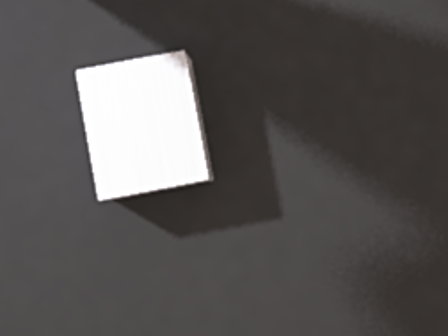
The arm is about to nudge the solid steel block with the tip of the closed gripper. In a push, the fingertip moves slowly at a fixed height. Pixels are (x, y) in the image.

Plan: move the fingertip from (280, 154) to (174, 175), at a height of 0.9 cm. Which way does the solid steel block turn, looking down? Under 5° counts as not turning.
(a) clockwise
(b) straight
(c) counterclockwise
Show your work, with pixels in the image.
In the image, it goes mostly left.
The center of mass is at (147, 127).
The push's line passes below the center of mass.
Pushing left, below the center of mass, turns it clockwise.
Answer: a
